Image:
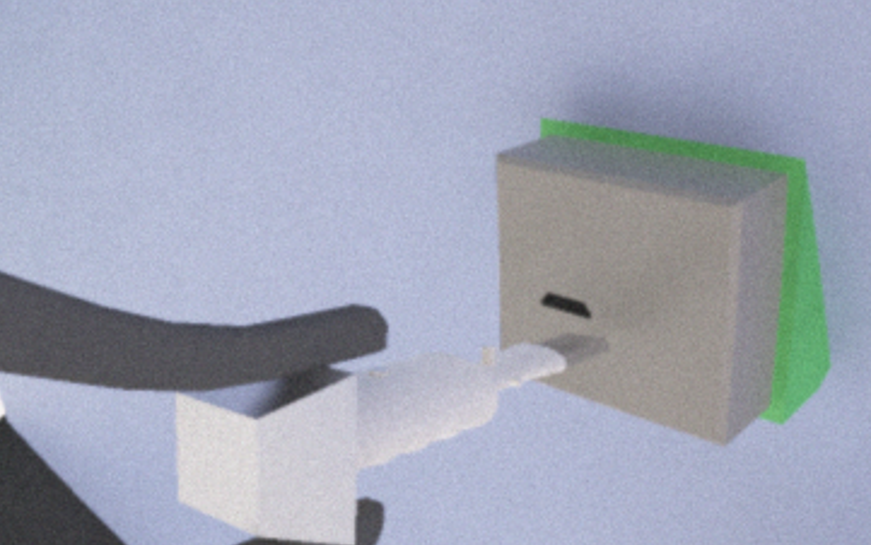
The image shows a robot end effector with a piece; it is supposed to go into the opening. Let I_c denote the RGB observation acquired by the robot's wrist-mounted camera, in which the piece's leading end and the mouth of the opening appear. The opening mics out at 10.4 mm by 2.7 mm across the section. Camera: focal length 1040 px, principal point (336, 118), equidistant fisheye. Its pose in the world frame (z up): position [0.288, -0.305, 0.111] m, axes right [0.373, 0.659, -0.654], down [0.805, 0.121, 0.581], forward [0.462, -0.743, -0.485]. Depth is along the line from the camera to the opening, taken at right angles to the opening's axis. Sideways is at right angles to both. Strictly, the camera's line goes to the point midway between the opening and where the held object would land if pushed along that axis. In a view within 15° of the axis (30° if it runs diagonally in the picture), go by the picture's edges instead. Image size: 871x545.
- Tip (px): (585, 340)
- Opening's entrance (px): (565, 304)
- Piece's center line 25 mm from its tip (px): (493, 373)
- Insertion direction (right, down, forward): [0.75, -0.19, 0.63]
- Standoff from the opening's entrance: 4.7 mm
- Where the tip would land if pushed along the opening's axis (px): (603, 330)
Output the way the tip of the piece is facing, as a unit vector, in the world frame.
[0.58, -0.09, -0.81]
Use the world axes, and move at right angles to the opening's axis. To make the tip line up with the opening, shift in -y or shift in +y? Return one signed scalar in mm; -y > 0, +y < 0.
7.5
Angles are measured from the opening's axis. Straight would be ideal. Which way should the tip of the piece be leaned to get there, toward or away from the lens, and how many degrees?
Toward the lens, 11.0°
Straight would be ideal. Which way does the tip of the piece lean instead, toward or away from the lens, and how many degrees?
Away from the lens, 11.0°
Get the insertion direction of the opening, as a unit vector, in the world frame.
[0.42, 0.00, -0.91]
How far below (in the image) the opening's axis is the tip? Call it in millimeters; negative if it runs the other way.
6.5
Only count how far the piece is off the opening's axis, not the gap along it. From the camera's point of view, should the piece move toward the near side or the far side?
Toward the far side.
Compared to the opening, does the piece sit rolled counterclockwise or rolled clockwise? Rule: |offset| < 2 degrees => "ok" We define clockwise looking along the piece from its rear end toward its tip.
Counterclockwise
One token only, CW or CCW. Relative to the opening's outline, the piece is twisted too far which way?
CCW
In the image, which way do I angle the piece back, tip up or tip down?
Tip up
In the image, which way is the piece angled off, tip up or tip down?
Tip down
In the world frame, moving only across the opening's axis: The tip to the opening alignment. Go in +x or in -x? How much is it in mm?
2.3 mm -x
